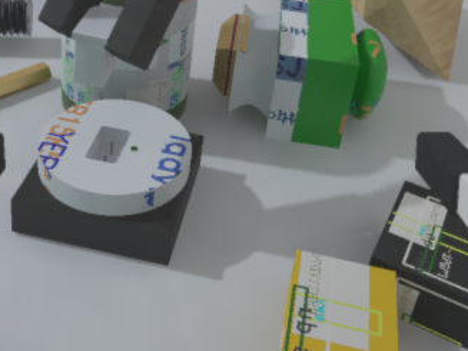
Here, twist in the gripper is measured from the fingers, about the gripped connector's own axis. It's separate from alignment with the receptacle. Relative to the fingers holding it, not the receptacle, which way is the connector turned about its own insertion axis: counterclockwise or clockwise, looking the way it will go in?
Counterclockwise

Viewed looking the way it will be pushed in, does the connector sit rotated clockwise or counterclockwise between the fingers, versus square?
counterclockwise

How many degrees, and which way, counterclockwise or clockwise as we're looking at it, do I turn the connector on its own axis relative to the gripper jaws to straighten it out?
20 degrees clockwise

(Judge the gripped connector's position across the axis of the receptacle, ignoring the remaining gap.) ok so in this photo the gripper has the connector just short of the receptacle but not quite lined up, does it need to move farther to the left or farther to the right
farther to the right

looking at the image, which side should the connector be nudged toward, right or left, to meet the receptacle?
right
